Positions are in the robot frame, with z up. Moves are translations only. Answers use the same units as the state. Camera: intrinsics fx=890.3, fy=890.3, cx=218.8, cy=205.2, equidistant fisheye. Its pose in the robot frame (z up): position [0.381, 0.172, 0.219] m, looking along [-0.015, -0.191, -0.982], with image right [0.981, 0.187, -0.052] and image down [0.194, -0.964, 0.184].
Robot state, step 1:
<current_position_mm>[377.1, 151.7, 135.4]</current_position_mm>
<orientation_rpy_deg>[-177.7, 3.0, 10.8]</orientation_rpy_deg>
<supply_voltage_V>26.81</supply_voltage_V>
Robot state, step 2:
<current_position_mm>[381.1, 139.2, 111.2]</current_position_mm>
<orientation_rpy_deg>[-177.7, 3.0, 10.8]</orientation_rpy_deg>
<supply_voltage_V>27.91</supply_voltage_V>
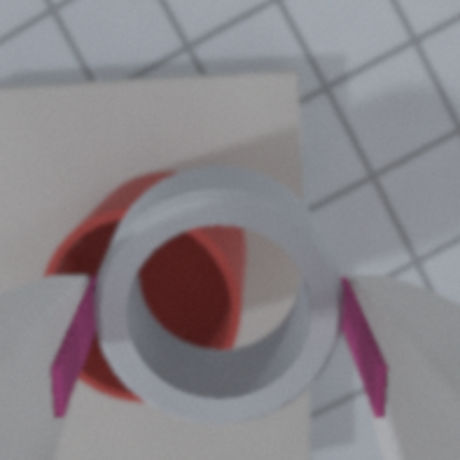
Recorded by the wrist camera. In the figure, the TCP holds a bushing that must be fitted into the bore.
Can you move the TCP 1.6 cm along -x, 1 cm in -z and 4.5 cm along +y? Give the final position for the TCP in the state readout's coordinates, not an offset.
[365.1, 184.2, 101.2]
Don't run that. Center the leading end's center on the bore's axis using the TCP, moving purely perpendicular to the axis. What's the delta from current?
[-11.9, -14.5, 0.0]
